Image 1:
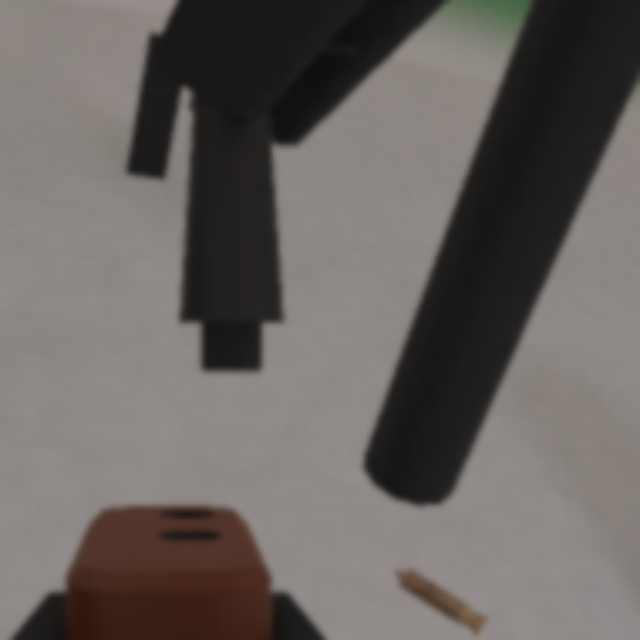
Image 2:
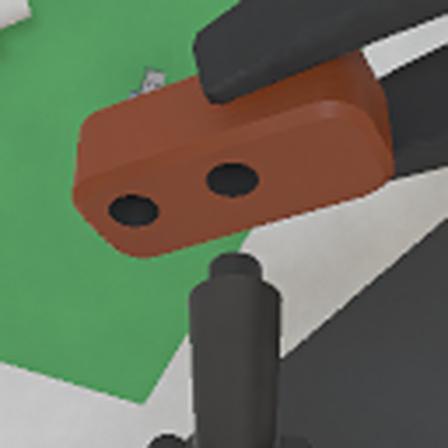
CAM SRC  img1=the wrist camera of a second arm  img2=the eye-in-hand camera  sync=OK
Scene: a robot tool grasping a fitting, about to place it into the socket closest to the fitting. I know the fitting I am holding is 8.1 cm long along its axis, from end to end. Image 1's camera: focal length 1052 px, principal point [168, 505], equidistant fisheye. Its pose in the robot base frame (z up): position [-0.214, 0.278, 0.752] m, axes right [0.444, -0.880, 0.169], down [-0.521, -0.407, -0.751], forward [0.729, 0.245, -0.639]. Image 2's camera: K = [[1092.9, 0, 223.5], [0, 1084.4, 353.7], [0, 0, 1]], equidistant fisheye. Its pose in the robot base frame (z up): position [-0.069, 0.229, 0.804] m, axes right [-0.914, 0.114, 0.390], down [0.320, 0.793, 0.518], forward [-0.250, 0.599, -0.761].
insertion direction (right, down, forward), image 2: [0.00, -0.85, 0.52]
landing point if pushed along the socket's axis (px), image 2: [234, 156]
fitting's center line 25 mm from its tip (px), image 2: [235, 429]
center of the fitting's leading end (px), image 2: [235, 266]
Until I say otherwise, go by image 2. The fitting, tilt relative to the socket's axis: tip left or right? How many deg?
0 degrees
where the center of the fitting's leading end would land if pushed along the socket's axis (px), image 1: [230, 539]
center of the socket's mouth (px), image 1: [189, 535]
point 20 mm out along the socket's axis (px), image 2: [232, 288]
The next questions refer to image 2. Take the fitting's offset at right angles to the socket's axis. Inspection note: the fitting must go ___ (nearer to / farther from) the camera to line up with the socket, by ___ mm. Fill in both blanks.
Farther from, 5.5 mm
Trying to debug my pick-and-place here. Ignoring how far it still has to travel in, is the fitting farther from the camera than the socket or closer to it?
Closer
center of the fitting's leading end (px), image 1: [231, 371]
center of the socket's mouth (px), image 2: [232, 180]
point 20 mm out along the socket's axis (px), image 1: [190, 373]
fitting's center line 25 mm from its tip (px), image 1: [231, 163]
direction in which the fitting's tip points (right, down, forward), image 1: [0.00, 0.99, 0.15]
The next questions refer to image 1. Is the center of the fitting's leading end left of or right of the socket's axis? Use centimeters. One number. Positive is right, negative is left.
0.49
